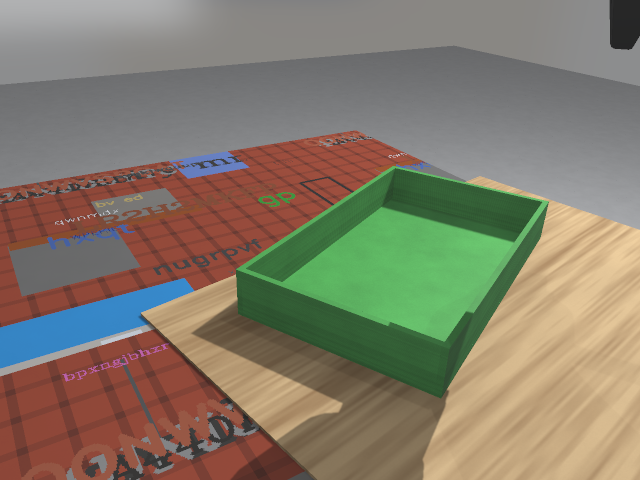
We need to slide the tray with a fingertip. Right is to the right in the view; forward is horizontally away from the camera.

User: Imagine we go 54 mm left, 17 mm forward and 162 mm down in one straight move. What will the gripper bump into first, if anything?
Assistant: The tray
